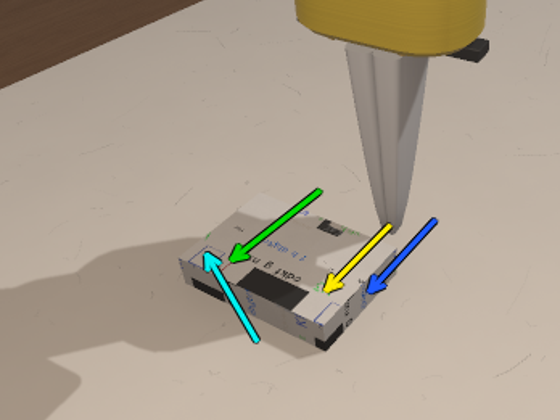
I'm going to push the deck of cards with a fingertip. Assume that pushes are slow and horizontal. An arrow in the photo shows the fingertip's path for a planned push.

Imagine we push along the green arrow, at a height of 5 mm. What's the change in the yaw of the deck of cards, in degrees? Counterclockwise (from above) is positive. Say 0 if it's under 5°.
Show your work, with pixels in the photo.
The push goes from [319, 191] to [232, 259].
In the photo, it goes mostly left.
The center of mass is at [290, 265]. Projected to the push's height, it's at [291, 271].
The push's line passes above the center of mass.
Pushing left, above the center of mass, turns it counterclockwise.
Answer: 40
